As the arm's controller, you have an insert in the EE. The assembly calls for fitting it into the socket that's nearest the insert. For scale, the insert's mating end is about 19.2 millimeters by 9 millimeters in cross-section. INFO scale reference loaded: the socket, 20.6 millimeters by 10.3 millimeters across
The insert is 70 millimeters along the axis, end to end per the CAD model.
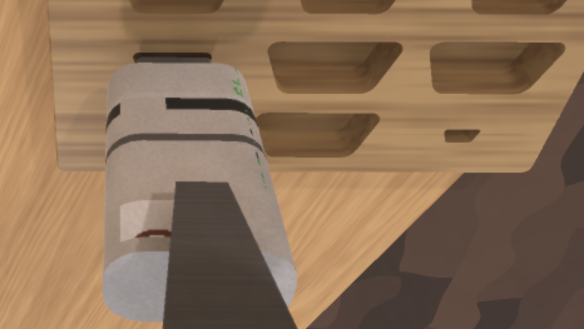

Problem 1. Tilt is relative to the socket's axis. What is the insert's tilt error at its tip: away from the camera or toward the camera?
The tip is off by 4.3° away from the camera.
